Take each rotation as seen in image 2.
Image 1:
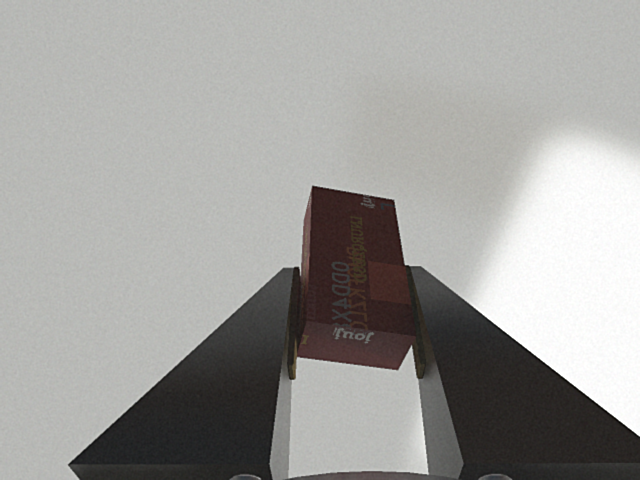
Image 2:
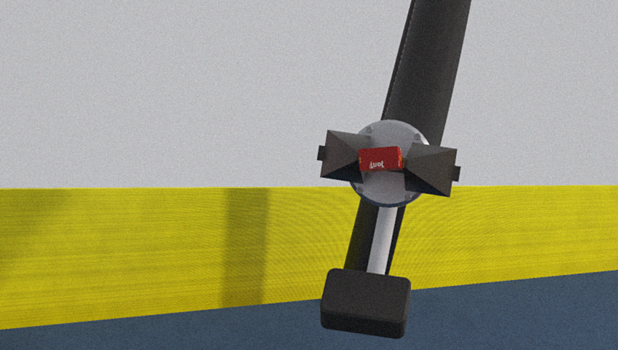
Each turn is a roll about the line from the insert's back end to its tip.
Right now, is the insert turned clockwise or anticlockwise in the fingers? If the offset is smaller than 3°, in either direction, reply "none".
anticlockwise

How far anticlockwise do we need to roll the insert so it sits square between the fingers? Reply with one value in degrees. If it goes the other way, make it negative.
-13.3
